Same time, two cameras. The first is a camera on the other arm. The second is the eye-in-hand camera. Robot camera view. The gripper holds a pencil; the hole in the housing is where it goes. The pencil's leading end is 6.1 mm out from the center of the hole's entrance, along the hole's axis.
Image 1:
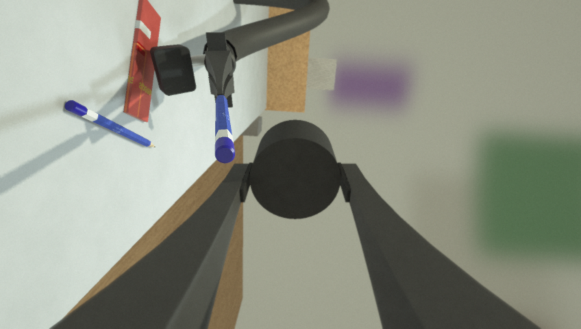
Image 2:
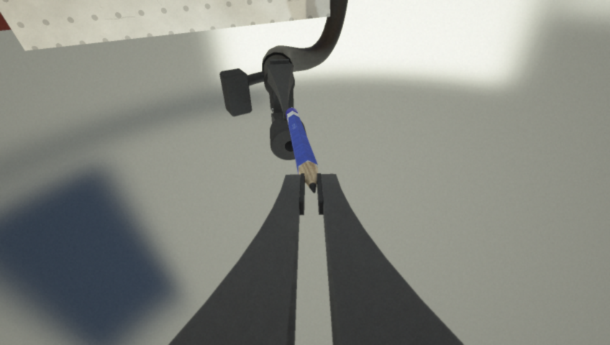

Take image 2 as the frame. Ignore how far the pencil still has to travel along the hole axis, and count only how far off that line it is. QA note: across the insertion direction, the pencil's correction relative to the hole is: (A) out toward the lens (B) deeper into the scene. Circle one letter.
B
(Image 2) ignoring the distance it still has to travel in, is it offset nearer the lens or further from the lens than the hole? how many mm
nearer the lens, 33.8 mm
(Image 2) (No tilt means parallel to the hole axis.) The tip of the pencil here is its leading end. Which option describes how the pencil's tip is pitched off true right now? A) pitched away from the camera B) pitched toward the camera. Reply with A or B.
A
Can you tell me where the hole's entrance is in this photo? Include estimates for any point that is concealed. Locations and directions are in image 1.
(296, 157)
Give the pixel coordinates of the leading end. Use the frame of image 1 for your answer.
(225, 155)
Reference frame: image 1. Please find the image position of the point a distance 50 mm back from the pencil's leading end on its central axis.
(222, 124)
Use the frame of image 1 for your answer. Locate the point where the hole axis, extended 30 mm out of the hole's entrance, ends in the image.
(296, 136)
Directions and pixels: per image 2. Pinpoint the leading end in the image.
(291, 113)
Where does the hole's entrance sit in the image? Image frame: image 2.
(291, 146)
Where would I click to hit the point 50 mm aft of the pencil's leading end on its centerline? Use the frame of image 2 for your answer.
(296, 128)
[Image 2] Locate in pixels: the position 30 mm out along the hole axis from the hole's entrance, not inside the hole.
(294, 165)
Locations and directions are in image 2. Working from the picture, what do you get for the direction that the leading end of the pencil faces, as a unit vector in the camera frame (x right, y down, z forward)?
[-0.11, -0.37, 0.92]
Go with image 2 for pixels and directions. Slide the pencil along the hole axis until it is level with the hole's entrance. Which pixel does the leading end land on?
(291, 110)
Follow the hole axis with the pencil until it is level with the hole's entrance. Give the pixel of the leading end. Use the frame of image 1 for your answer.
(222, 160)
